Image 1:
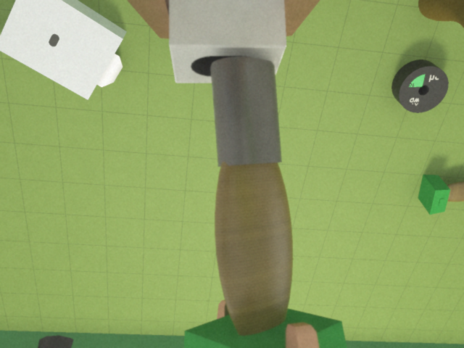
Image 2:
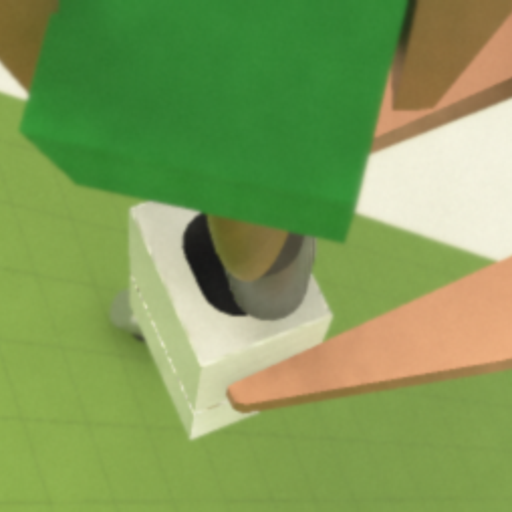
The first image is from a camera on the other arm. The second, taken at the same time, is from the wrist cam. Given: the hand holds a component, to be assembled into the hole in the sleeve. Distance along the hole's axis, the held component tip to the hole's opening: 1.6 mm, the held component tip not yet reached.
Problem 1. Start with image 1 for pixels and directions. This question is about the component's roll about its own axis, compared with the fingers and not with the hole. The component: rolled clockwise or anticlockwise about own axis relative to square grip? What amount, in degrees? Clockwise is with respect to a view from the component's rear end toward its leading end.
Clockwise, 15°
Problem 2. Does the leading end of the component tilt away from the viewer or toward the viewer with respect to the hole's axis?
Toward
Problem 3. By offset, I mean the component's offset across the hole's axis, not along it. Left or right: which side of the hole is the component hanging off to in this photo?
right
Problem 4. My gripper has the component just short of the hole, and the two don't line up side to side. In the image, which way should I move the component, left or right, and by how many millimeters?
Left, 4.0 mm
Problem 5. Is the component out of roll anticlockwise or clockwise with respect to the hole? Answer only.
Clockwise
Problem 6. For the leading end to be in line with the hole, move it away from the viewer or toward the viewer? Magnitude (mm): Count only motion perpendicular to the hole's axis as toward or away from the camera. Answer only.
Away, 4.8 mm
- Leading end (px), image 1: [242, 63]
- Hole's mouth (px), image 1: [226, 66]
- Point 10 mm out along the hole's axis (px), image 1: [227, 105]
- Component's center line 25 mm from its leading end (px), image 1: [251, 171]
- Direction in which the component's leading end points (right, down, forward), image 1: [-0.08, -1.00, 0.00]
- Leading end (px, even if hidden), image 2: [274, 266]
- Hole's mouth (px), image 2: [230, 261]
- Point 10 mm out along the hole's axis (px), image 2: [236, 230]
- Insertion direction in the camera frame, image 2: [-0.10, 0.25, 0.96]
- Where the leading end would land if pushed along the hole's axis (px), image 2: [273, 271]
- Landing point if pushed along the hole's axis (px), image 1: [242, 57]
